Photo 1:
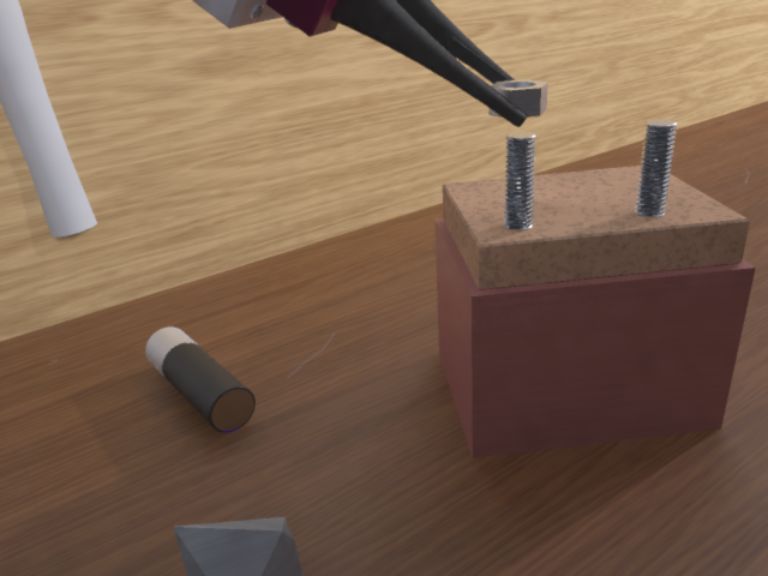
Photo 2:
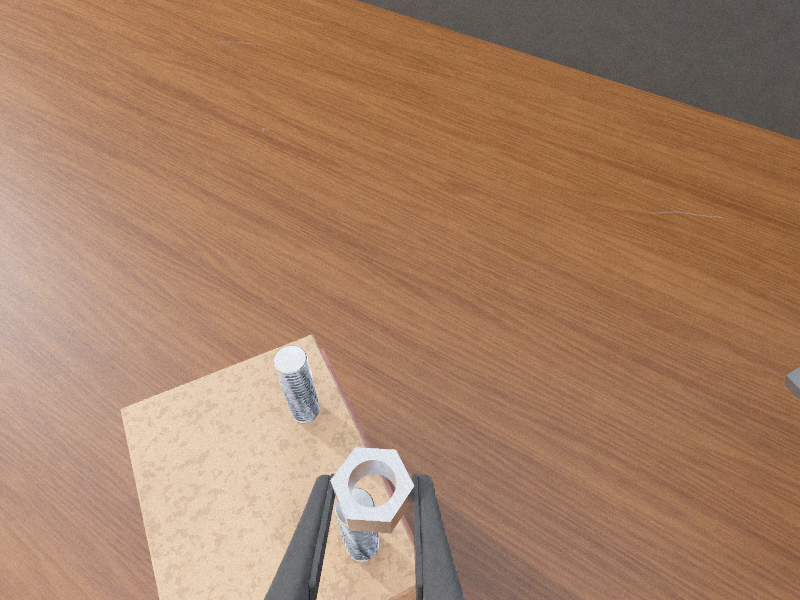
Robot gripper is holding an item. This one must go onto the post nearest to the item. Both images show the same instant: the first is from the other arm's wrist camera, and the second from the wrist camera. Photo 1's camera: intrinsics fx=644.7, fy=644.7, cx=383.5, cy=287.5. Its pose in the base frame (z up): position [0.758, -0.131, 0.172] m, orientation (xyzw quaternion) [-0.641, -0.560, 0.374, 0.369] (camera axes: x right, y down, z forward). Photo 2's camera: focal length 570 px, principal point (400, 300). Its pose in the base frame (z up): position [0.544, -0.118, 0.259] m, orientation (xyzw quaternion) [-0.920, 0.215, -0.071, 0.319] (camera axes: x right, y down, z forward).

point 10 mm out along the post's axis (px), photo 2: (351, 492)
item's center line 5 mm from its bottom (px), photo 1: (518, 96)
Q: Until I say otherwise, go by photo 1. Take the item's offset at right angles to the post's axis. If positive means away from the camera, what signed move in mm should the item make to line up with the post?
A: +5 mm
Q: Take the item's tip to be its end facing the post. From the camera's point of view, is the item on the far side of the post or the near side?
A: The near side
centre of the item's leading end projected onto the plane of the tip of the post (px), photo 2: (375, 508)
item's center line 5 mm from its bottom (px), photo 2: (372, 488)
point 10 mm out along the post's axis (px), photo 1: (521, 103)
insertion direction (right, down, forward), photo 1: [0.07, 0.89, 0.45]
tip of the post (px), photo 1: (520, 134)
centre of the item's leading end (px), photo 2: (373, 496)
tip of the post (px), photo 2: (354, 506)
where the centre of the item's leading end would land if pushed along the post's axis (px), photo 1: (517, 138)
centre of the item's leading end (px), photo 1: (517, 112)
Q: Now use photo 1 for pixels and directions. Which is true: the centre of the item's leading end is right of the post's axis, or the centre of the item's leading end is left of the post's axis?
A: left
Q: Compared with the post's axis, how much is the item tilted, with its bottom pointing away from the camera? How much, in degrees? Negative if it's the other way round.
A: 0.0
